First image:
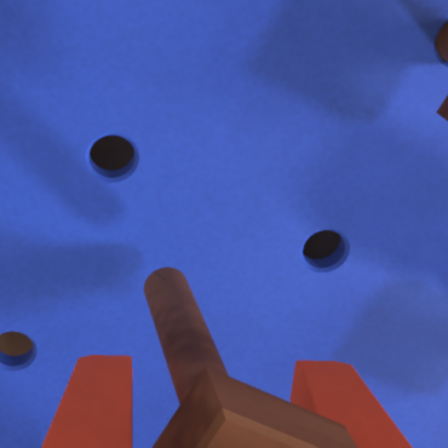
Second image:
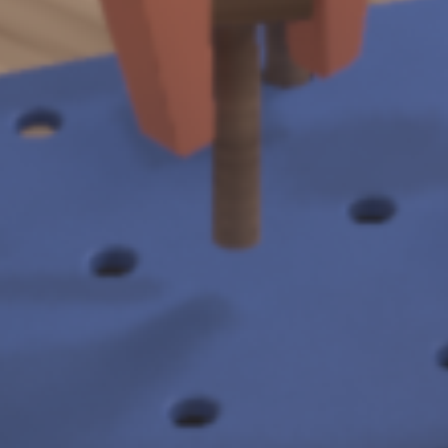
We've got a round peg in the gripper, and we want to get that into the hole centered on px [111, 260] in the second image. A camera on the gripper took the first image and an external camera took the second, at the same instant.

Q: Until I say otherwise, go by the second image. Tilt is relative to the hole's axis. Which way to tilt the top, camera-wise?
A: Toward the camera.
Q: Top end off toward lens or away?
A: away
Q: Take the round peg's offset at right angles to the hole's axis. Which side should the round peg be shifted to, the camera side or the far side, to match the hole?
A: The far side, 6.9 mm.
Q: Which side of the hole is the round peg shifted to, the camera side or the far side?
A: The camera side, 6.9 mm.
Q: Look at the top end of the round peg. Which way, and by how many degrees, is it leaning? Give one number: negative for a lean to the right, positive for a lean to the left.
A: -2°
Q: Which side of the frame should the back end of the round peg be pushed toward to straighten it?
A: Left
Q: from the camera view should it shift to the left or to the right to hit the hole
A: to the left
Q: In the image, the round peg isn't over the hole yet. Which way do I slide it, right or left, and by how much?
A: Left, 14.6 mm
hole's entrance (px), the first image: (112, 158)
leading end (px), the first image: (165, 287)
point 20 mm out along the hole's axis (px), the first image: (117, 231)
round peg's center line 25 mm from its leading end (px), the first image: (214, 415)
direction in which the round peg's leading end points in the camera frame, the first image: [-0.16, -0.33, 0.93]
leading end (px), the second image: (236, 238)
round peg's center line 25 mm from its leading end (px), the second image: (234, 45)
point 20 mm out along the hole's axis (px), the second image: (101, 118)
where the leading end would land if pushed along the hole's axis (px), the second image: (238, 287)
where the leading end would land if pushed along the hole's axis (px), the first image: (161, 259)
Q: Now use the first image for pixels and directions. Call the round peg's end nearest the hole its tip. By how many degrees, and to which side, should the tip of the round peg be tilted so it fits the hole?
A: 6° to the right
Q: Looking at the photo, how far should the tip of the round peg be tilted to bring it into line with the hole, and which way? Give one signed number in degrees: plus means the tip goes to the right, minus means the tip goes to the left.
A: 6°
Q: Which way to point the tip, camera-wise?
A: Toward the camera.
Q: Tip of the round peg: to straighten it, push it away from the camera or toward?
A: Toward
